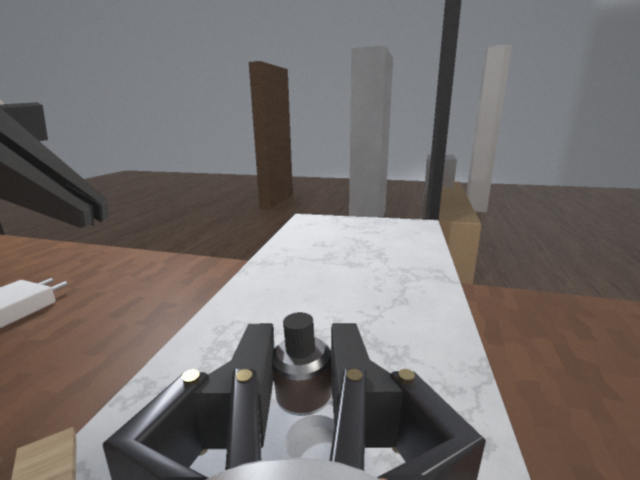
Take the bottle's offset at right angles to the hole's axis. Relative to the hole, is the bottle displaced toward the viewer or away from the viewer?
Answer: Toward the viewer

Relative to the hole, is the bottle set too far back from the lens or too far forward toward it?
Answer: Too far forward toward the lens, 0.9 mm.

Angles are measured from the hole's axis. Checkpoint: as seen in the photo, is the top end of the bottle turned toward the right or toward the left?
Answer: left

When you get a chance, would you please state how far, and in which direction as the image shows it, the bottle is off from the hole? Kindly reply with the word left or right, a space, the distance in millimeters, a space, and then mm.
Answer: left 4.0 mm

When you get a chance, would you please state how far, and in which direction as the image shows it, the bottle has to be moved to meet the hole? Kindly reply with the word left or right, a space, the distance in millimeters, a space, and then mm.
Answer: right 4.0 mm

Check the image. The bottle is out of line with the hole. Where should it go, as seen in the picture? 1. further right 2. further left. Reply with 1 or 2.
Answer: 1
